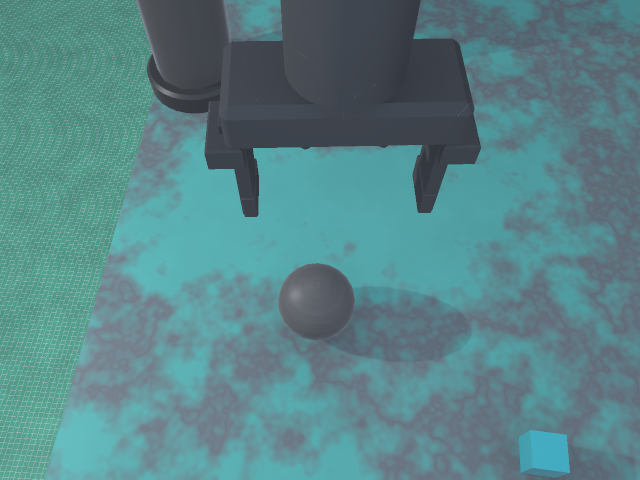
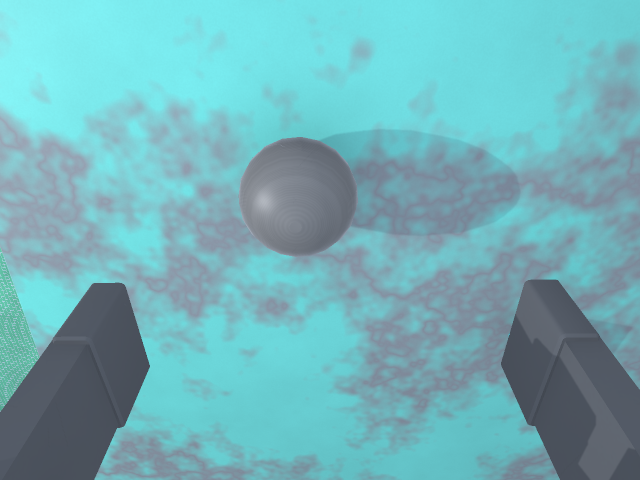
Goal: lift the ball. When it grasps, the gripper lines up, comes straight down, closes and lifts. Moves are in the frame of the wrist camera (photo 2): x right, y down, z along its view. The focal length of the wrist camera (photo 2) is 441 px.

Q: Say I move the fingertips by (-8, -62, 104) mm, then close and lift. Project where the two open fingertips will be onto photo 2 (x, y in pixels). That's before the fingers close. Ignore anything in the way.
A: (212, 151) and (396, 149)

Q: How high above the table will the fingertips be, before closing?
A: 9 mm

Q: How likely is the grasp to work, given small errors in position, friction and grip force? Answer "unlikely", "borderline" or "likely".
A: likely

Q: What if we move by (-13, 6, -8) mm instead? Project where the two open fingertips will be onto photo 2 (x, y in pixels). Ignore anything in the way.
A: (65, 362) and (467, 359)

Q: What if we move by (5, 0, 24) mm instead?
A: (189, 310) and (490, 308)
